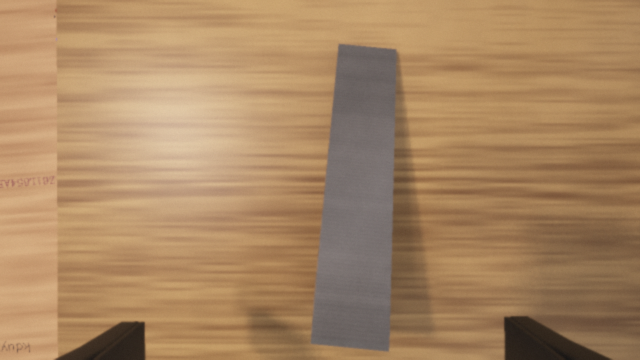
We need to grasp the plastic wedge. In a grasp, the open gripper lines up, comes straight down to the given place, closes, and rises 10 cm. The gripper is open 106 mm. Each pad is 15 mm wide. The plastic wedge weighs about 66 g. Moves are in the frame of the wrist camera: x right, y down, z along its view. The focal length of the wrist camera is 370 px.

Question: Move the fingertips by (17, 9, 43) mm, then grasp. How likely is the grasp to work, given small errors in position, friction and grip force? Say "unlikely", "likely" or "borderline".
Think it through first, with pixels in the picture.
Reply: Open fingertips: (235, 321) and (492, 317)
Their height above the table: 14 mm
Way in: clear.
The fingers overlap it by 32 mm from their tips.
Width at the pads: 25 mm
Once gripped, the pads press on it head-on.
Weight: about 66 g
Center of mass: (353, 215), 39 mm horizontally from the middle of where it's gripped
The pads can hold that.
Answer: likely
